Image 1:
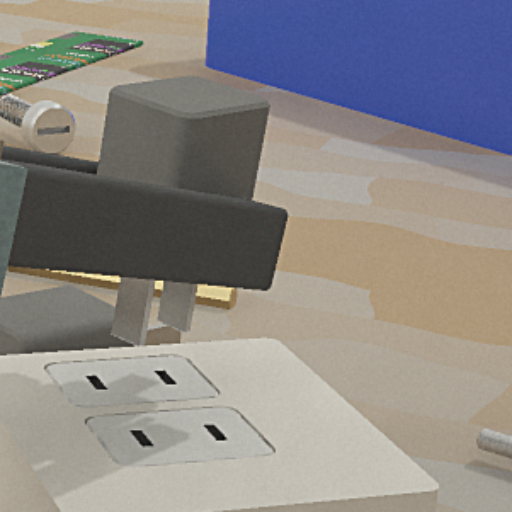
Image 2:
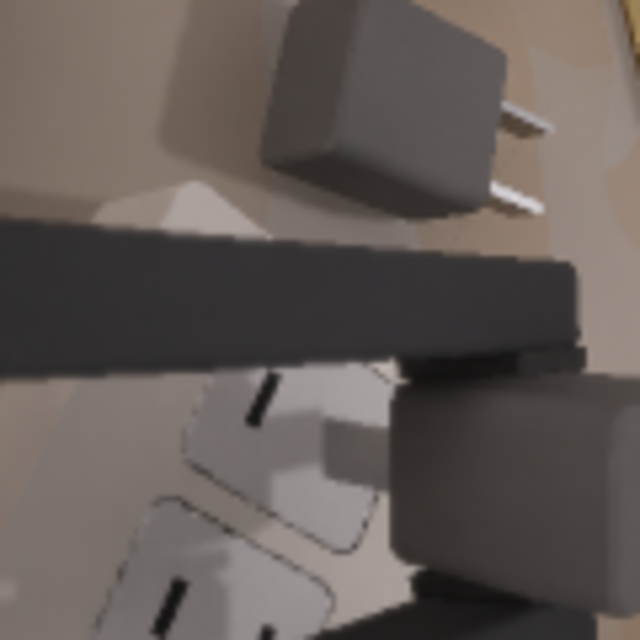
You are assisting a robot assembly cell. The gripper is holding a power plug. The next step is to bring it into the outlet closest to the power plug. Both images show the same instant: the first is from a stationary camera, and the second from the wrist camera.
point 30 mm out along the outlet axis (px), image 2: x=487, y=436

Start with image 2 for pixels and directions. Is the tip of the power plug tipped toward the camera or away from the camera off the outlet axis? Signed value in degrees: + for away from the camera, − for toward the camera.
-3.7
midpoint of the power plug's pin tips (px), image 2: x=369, y=441
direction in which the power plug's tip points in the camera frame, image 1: [-0.15, 0.90, 0.41]
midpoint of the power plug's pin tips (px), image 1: x=150, y=333

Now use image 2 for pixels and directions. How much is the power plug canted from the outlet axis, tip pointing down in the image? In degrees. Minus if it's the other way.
-4.9

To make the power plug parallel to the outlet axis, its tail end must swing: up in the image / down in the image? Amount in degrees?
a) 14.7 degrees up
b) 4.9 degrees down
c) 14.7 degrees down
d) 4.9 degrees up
d
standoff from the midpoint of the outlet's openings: 8 mm
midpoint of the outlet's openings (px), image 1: x=131, y=379
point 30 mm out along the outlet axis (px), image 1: x=139, y=213
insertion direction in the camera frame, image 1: [-0.04, 0.92, 0.39]
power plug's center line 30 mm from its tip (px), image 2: x=585, y=479
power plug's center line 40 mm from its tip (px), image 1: x=188, y=109
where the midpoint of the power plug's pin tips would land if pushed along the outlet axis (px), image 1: x=148, y=378

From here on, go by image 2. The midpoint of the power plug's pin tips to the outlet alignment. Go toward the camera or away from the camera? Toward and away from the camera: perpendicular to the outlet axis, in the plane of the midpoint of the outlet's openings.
toward
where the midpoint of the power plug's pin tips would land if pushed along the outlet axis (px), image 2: x=325, y=438

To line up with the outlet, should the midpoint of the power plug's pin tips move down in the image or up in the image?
up

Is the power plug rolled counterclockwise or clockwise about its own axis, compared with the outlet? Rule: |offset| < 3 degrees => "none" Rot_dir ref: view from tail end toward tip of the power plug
counterclockwise
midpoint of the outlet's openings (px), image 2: x=304, y=426
